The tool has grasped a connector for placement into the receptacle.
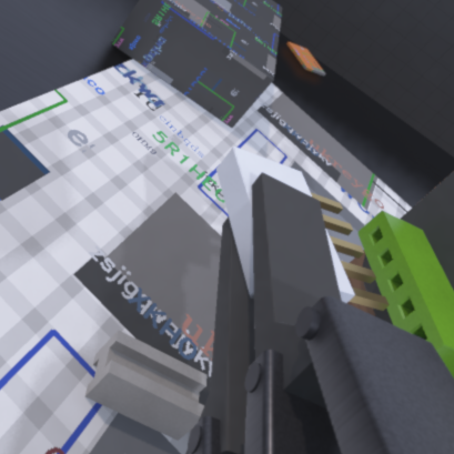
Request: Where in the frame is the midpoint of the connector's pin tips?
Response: [360, 252]
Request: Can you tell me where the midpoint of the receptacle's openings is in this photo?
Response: [395, 281]
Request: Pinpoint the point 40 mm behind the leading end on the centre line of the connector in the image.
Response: [240, 214]
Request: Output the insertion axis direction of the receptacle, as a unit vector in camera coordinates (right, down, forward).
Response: [0.82, 0.44, 0.37]
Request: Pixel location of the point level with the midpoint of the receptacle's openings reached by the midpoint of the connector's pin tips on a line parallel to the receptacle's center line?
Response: [387, 264]
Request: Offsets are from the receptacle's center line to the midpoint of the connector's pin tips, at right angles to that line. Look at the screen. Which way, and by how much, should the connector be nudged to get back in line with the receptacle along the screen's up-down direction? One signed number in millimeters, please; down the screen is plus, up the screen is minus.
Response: +3.3 mm
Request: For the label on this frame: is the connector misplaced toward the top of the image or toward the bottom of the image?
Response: Top
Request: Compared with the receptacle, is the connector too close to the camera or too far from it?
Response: Too far
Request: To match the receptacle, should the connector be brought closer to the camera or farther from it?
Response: Closer
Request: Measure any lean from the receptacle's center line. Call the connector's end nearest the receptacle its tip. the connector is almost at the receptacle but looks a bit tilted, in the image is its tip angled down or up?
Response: its tip is angled up.
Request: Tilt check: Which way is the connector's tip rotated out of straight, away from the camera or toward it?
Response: The tip is rotated 2° away from the camera.
